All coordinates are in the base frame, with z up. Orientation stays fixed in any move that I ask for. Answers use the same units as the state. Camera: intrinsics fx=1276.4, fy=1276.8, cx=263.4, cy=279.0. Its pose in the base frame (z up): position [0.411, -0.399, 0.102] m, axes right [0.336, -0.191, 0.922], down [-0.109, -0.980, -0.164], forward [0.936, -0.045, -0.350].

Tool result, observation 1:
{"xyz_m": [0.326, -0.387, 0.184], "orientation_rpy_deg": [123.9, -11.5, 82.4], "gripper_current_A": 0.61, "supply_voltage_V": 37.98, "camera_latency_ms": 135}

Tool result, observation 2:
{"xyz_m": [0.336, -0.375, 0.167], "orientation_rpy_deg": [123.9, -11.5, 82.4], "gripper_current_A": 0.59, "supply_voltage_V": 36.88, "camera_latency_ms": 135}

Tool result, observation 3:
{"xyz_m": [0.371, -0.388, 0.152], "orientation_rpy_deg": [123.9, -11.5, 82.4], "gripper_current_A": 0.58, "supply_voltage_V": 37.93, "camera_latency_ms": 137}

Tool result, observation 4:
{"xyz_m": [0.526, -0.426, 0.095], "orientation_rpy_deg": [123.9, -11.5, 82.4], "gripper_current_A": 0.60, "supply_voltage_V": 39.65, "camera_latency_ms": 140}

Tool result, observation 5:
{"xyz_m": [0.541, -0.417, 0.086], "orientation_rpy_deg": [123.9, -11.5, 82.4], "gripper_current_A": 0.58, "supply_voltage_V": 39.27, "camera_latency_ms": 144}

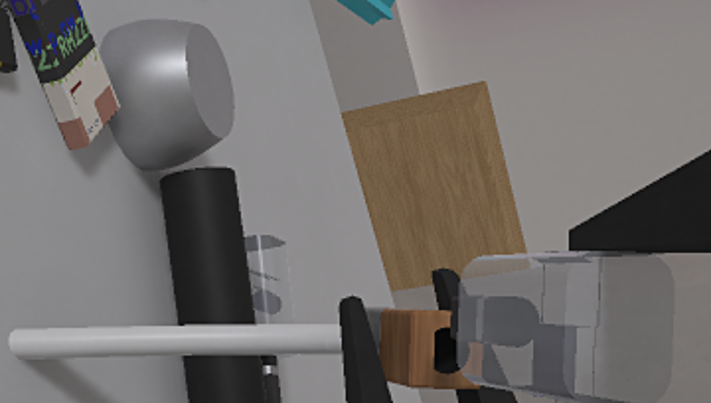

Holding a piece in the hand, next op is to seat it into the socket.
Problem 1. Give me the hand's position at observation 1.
[0.326, -0.387, 0.184]
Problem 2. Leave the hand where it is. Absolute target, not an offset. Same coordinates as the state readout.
[0.541, -0.417, 0.086]
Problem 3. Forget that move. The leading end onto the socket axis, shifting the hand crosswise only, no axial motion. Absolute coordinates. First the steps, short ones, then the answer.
Now at [0.541, -0.417, 0.086]
Move by [0.001, -0.005, 0.001]
x: 0.541 + 0.001 = 0.542
y: -0.417 - 0.005 = -0.422
z: 0.086 + 0.001 = 0.087
Answer: [0.542, -0.422, 0.087]
